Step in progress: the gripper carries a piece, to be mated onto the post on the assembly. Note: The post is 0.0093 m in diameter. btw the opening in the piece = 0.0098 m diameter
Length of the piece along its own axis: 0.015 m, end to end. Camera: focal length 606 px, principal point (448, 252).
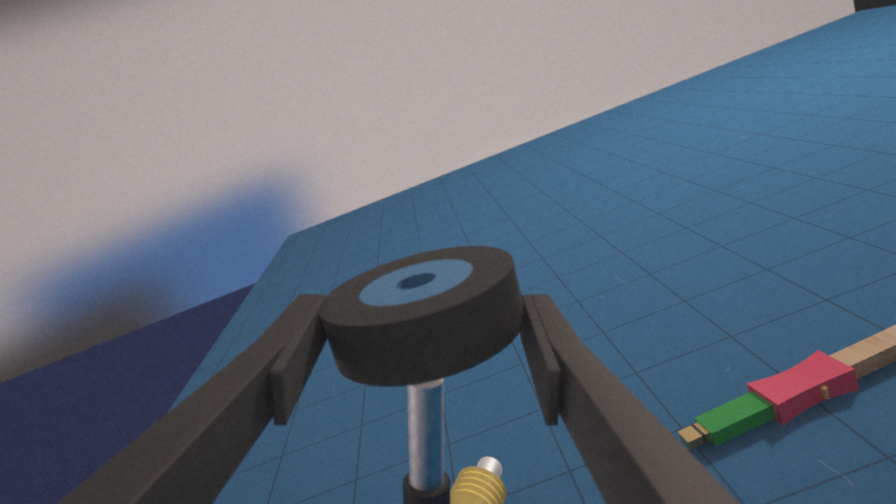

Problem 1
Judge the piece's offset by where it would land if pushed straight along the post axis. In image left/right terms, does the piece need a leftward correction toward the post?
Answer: Yes
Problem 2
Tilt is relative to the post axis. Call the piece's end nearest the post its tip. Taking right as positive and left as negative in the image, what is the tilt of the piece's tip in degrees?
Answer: 14°
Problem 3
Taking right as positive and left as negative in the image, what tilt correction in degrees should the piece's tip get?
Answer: -14°
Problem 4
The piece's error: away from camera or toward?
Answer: Toward the camera.
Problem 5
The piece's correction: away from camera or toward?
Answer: Away from the camera.
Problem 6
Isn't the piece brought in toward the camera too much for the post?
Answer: Yes
